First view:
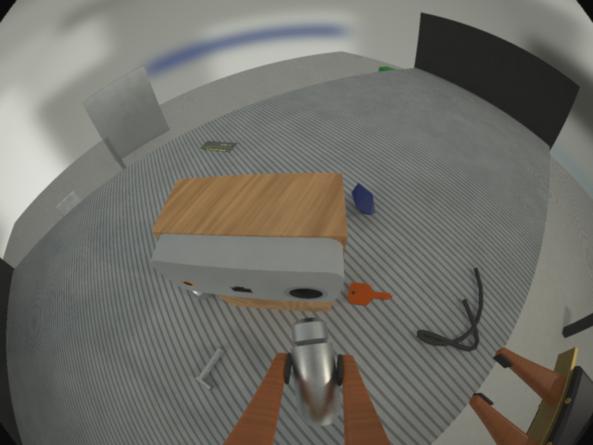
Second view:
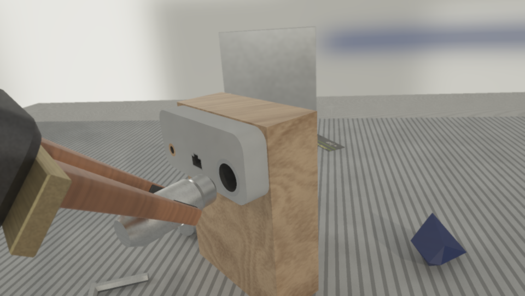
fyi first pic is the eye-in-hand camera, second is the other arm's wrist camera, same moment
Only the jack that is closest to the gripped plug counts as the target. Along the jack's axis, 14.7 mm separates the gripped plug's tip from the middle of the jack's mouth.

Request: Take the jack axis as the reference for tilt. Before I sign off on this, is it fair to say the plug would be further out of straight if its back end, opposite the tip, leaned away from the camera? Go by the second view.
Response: No
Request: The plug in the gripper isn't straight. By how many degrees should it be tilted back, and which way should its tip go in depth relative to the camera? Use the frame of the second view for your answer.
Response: 8°, tip toward the camera
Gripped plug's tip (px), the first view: [308, 320]
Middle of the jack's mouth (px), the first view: [305, 293]
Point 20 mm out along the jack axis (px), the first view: [303, 329]
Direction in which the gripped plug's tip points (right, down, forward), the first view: [-0.10, -0.80, 0.59]
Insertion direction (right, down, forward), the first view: [0.06, -0.81, 0.59]
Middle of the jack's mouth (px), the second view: [227, 177]
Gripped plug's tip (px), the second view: [209, 186]
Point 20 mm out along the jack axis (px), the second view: [199, 189]
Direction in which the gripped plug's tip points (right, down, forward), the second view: [0.64, -0.32, 0.70]
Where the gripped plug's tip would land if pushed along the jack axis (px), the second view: [229, 178]
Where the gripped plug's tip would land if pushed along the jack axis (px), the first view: [309, 293]
